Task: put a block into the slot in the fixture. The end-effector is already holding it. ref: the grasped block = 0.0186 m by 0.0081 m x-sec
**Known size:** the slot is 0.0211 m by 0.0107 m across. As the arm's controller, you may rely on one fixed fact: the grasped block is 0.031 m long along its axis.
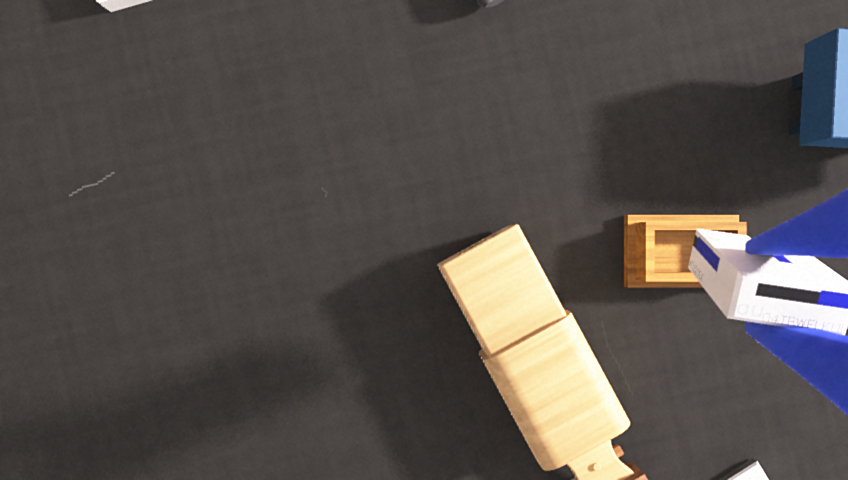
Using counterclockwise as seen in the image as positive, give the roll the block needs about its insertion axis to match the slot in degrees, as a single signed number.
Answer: 7
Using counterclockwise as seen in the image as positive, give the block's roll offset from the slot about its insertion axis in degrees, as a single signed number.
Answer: -7
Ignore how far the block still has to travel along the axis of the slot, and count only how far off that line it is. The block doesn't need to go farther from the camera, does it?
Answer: Yes, it does.
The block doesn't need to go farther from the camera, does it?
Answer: Yes, it does.
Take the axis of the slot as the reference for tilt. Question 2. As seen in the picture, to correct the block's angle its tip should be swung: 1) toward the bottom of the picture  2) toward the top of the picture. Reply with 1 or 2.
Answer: 1
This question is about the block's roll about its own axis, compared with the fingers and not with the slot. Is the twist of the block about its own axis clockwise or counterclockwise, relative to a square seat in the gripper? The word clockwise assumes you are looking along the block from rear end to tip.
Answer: Clockwise
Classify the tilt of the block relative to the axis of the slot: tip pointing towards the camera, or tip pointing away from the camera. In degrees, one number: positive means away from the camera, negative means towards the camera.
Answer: 8
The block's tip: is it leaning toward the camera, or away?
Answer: away
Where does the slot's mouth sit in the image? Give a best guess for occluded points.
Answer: (696,251)
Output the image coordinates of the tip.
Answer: (738,254)
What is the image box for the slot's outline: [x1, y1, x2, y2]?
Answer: [654, 230, 738, 273]
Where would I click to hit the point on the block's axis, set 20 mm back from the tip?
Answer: (770,283)
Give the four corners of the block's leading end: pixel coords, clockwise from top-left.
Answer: (698,232), (786,244), (778,276), (691,263)
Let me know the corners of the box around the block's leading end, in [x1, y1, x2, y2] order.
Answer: [691, 232, 786, 276]
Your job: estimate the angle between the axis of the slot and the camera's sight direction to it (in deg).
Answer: 21
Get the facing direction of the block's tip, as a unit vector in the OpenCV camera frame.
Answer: [0.11, -0.24, 0.96]
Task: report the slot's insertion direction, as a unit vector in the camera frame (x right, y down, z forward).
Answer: [-0.04, 0.00, 1.00]
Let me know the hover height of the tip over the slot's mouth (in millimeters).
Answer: 38.9
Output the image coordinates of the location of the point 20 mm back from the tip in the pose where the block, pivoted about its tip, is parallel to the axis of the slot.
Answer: (789,256)
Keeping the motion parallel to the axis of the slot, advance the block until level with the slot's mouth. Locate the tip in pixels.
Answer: (669,251)
